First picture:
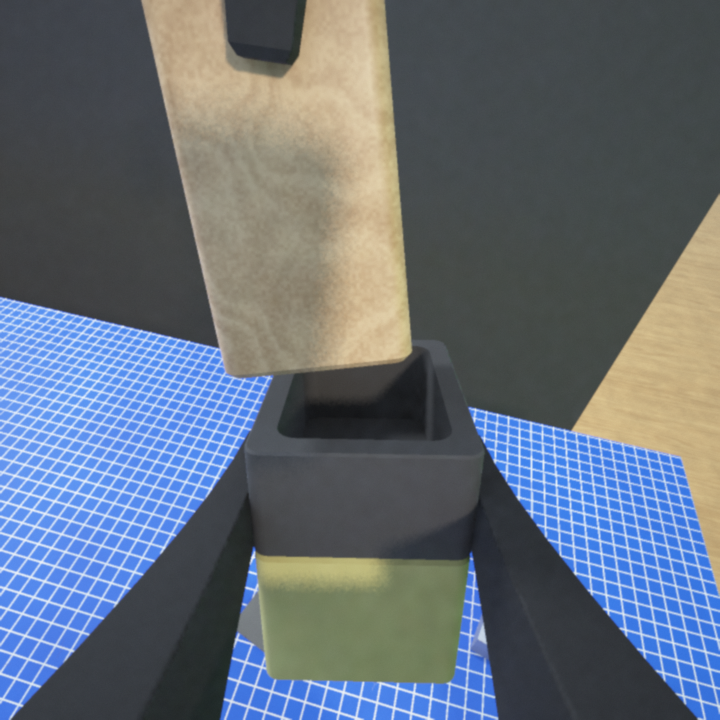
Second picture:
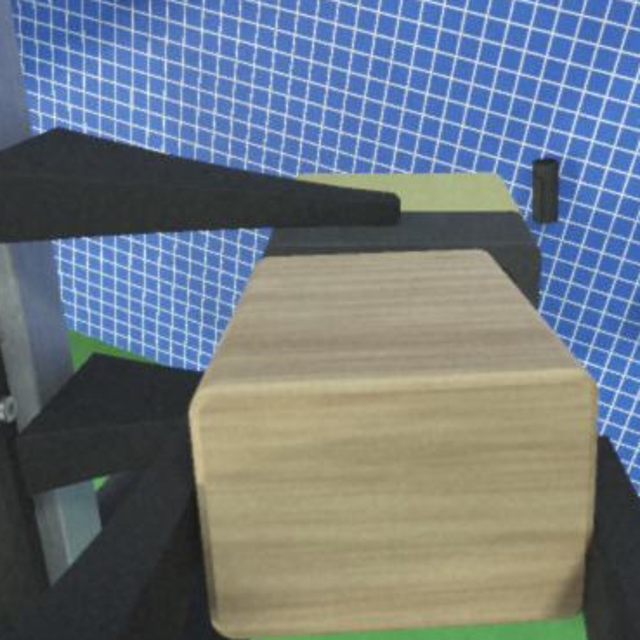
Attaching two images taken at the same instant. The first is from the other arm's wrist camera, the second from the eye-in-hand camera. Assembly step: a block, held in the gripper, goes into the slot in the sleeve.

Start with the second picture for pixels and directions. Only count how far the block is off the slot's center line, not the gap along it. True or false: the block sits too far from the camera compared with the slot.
False
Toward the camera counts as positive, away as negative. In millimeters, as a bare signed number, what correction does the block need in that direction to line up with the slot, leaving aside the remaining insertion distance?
-7
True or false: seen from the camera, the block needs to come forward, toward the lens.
False
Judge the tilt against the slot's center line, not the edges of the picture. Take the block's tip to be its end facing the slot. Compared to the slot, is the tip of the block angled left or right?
Left.
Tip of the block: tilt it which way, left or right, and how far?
3° to the right
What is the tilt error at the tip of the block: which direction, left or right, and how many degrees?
Left, 3°
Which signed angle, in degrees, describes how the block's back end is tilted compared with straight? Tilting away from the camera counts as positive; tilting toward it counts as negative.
-7°
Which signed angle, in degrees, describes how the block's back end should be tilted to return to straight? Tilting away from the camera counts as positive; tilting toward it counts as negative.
+7°
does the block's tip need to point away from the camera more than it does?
no
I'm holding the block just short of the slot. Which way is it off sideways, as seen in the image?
Left.
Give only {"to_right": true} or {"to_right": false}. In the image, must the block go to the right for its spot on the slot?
{"to_right": true}
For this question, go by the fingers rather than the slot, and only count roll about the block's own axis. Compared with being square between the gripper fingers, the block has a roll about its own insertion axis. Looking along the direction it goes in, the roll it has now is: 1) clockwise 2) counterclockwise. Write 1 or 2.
2
